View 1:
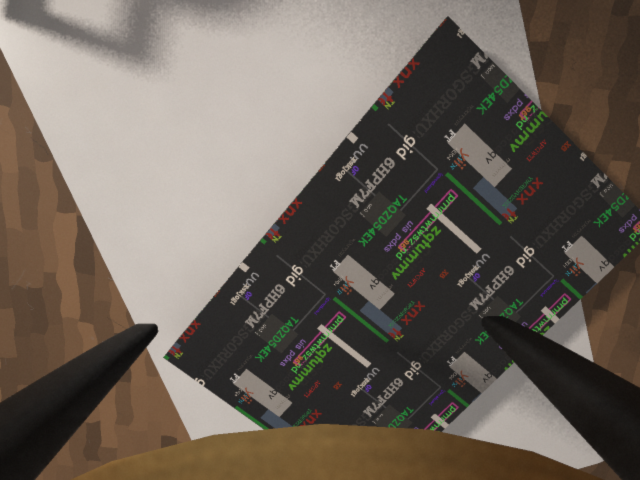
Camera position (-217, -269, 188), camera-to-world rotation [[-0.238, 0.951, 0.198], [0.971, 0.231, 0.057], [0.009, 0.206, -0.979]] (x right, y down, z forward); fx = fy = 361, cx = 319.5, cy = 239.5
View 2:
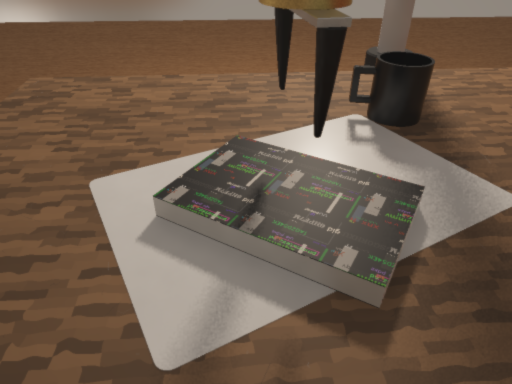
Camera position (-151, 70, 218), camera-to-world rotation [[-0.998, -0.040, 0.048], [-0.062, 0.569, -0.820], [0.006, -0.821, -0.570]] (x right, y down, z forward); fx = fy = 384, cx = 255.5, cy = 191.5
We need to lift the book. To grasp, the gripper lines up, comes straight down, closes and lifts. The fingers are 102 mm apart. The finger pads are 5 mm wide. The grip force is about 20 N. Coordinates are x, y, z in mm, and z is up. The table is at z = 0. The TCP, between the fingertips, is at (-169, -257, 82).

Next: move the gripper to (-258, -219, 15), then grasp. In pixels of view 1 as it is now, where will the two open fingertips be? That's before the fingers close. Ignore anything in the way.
(333, 101) and (557, 97)

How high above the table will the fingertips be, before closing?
15 mm

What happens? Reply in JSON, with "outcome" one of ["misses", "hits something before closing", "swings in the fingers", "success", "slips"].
{"outcome": "slips"}

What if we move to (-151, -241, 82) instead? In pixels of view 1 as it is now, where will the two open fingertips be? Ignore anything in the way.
(197, 387) and (508, 380)

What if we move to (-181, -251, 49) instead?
(213, 265) and (469, 260)

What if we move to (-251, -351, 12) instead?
(42, 44) and (271, 40)

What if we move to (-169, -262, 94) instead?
(121, 343) and (481, 335)

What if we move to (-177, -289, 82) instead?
(56, 280) and (390, 273)
